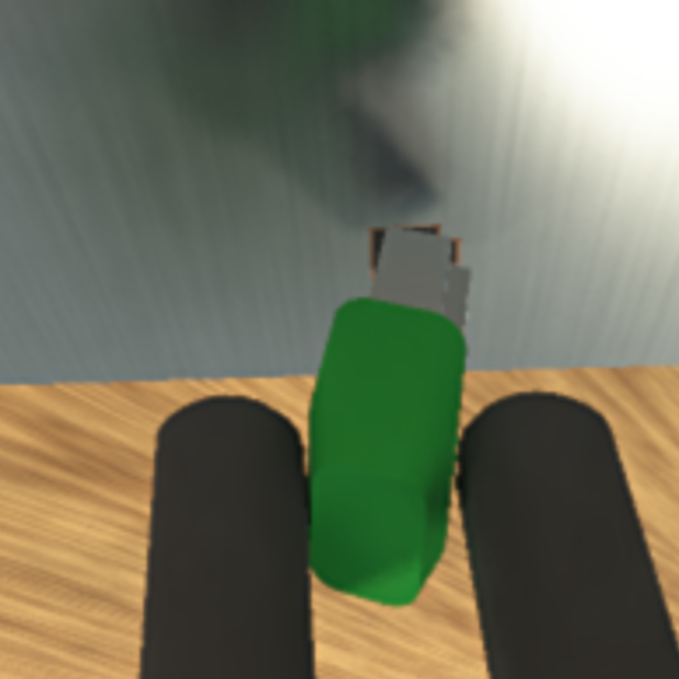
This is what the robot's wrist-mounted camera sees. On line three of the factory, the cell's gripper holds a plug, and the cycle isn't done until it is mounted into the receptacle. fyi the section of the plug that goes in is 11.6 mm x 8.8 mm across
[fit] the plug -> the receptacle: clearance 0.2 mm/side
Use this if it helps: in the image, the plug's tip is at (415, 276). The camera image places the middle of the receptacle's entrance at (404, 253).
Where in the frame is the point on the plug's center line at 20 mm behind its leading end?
(388, 421)
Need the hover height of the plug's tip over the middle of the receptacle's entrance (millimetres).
4.5
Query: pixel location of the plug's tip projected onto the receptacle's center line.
(409, 294)
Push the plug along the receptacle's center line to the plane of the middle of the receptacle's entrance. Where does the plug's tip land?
(410, 236)
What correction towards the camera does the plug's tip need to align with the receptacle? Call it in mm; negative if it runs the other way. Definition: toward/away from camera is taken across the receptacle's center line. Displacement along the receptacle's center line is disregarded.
-4.0
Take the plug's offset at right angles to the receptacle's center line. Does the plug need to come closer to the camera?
No.
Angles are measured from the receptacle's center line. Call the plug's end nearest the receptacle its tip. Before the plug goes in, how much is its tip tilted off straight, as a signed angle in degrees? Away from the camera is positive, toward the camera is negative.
+28°
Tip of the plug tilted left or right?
Right
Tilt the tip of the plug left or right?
Left
